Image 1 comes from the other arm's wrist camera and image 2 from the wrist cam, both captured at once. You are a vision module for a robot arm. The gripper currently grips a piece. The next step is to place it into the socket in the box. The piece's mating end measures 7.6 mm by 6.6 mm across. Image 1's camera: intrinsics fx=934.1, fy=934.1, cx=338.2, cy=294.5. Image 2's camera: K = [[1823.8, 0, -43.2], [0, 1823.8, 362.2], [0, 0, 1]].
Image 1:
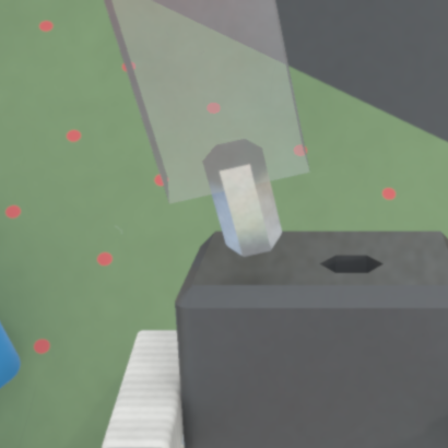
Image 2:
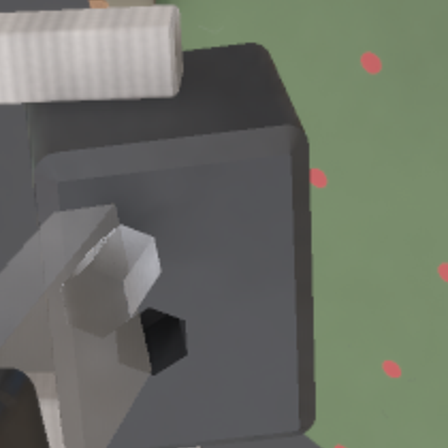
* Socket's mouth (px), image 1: (351, 263)
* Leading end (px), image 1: (254, 240)
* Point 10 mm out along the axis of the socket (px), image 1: (351, 192)
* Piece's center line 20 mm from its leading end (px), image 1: (220, 107)
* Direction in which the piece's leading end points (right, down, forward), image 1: [0.15, 0.76, 0.63]
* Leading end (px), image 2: (128, 257)
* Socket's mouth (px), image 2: (151, 341)
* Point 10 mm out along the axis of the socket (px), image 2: (162, 389)
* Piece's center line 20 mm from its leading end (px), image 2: (77, 327)
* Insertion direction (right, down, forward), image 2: [-0.02, -0.51, 0.86]
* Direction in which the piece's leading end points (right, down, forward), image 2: [0.32, -0.39, 0.86]
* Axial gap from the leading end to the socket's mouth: 4.0 mm
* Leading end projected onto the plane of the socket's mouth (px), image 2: (124, 239)
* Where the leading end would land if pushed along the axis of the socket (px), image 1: (255, 268)
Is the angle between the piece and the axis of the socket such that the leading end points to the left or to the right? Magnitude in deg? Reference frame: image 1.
Right, 9 degrees
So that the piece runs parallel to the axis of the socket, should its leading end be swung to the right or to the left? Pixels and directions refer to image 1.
Left
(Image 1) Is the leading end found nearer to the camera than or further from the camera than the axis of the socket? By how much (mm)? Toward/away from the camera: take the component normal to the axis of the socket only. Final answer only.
Nearer, 1.5 mm
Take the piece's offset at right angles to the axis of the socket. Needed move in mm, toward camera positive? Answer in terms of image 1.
-1.5 mm
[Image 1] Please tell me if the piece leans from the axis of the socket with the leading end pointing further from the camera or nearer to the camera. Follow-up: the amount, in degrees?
Further, 19 degrees
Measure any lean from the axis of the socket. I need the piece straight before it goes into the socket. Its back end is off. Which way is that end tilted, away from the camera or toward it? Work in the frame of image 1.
Toward the camera.
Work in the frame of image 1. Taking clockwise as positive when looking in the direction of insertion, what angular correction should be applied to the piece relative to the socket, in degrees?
9°
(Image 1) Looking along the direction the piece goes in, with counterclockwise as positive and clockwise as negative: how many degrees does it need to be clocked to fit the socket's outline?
-9°
